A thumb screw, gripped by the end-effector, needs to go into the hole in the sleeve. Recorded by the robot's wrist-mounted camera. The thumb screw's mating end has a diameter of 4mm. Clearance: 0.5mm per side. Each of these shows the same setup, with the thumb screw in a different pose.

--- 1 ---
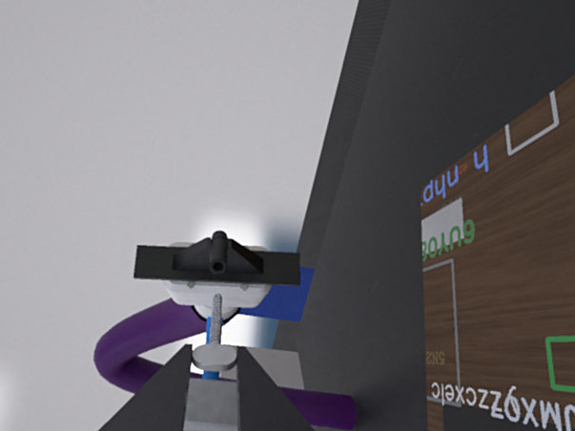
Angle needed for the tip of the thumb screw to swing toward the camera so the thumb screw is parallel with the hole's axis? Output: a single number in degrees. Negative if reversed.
+2
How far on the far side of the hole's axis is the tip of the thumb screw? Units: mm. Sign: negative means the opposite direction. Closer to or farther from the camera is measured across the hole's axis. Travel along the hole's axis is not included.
+0.1
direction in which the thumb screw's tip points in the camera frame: [-0.02, -0.40, 0.91]

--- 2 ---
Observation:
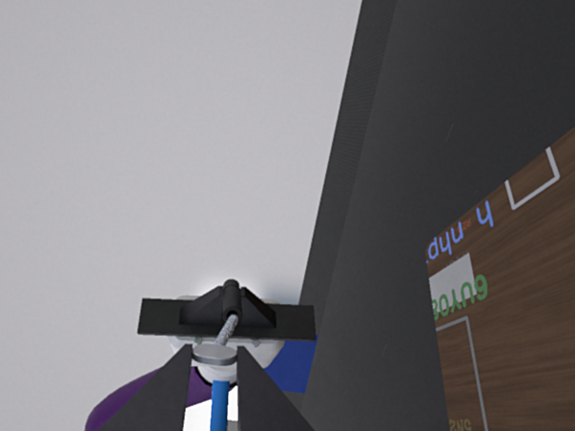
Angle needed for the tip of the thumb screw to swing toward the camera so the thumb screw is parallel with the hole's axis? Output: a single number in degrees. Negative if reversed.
+10
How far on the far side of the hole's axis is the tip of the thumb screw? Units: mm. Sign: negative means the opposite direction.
-1.8
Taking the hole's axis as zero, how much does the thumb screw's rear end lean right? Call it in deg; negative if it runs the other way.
-11
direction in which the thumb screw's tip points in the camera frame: [0.17, -0.11, 0.98]

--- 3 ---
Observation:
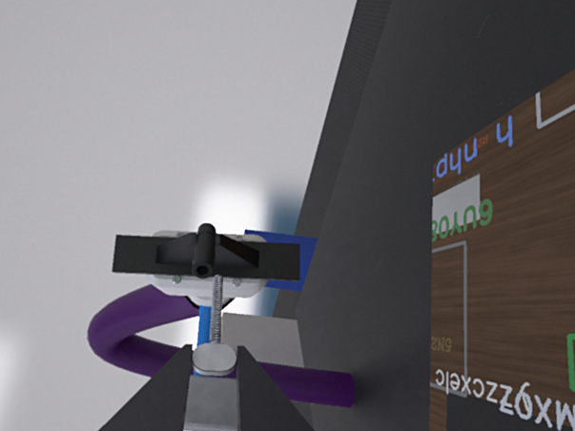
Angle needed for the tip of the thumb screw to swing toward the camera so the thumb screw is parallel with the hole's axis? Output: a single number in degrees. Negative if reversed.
-10
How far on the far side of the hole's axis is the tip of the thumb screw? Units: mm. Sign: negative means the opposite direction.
+1.7
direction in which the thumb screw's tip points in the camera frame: [0.00, -0.66, 0.75]

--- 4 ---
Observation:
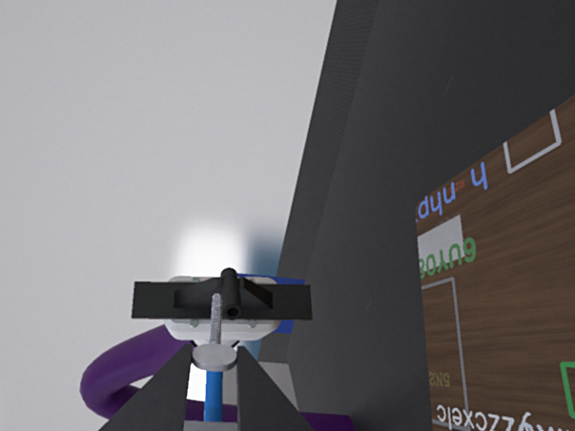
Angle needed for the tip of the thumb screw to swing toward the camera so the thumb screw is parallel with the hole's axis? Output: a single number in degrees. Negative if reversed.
+1
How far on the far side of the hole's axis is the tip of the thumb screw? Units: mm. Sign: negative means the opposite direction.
-8.5
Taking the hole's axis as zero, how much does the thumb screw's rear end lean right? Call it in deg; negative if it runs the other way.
-3
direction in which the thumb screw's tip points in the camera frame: [-0.02, -0.40, 0.91]

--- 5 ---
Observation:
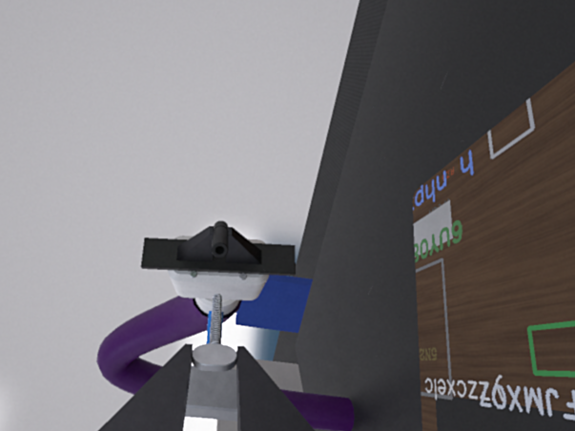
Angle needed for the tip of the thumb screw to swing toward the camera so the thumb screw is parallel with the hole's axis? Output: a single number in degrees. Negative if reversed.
0
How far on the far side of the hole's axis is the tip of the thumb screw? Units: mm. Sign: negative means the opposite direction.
0.0
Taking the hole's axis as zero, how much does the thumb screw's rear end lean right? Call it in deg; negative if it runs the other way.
0
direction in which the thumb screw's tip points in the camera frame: [-0.02, -0.40, 0.91]

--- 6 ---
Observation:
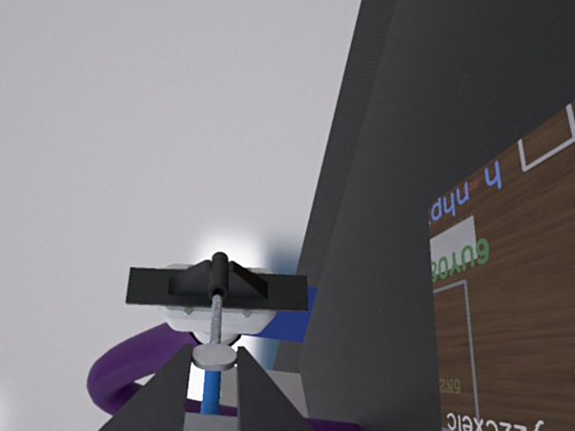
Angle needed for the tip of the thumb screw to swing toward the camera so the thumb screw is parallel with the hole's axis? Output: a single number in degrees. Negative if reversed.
+1
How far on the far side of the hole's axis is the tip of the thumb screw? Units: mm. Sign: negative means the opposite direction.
+1.2
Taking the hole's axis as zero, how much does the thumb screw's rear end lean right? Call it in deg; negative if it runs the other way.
0
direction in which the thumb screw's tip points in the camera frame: [-0.02, -0.38, 0.92]

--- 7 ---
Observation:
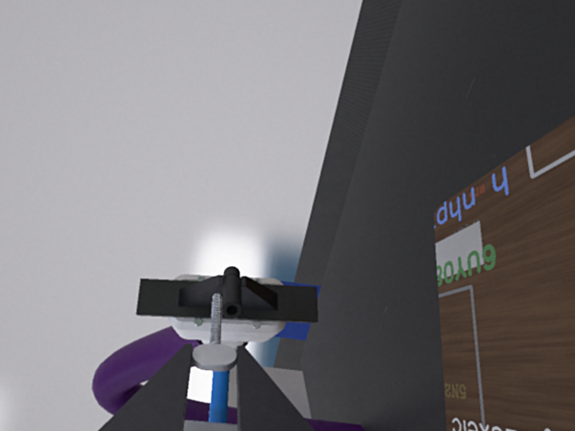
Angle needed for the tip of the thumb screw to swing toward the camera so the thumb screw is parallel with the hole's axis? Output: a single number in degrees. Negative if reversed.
0
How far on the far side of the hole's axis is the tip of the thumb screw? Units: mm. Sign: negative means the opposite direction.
-6.5
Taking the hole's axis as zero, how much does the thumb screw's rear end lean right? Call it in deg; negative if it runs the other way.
0
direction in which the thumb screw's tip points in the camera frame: [-0.02, -0.40, 0.91]

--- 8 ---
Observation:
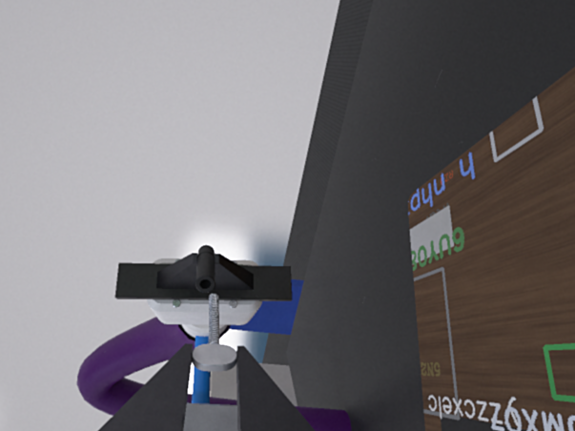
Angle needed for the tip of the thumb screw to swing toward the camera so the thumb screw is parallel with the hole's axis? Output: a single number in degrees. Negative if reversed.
0
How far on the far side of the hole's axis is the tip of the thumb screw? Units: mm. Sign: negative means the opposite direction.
-0.3
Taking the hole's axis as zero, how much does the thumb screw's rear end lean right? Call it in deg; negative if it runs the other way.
0
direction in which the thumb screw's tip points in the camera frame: [-0.06, -0.40, 0.91]
